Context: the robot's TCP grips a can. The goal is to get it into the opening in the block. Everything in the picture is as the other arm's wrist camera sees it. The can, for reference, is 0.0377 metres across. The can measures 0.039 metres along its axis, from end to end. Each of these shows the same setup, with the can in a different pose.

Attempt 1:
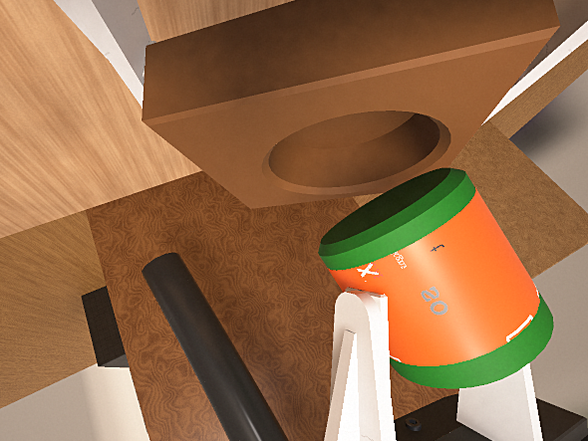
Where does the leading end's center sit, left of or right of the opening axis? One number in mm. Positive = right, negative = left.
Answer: 6.2

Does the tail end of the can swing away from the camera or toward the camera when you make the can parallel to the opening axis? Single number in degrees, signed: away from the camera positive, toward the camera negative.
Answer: -25

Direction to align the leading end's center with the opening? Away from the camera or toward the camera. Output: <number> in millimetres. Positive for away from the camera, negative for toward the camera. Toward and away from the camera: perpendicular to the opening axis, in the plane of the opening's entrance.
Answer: 5.3

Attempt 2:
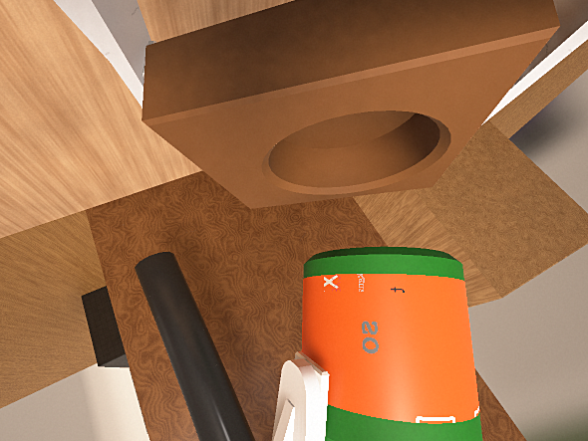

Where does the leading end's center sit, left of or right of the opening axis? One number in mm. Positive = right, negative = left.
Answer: 4.3

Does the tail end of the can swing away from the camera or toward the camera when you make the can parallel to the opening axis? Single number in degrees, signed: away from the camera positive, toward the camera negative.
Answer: 4
